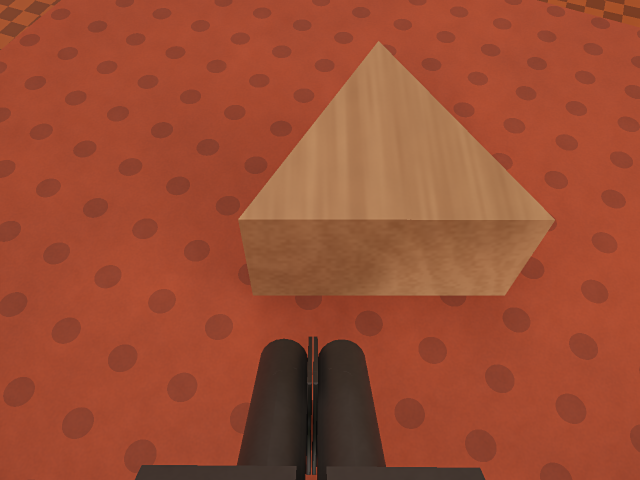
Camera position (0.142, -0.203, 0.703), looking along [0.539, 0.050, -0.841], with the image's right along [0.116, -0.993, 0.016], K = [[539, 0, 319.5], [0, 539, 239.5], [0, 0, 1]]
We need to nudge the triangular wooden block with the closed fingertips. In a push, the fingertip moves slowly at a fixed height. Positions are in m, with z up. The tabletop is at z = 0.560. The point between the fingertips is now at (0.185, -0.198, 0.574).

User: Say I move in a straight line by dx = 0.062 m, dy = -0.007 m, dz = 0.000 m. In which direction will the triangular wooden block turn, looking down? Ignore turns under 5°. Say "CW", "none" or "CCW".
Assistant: CW

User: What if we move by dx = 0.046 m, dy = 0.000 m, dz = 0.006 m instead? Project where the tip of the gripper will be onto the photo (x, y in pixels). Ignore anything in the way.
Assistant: (332, 211)
